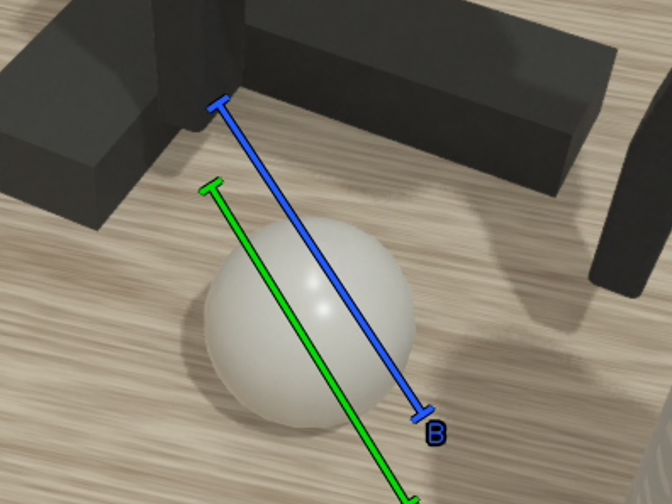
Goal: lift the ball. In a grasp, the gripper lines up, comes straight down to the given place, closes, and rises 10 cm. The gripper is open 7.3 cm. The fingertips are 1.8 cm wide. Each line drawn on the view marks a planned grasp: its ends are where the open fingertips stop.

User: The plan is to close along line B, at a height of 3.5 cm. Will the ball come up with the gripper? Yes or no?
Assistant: No
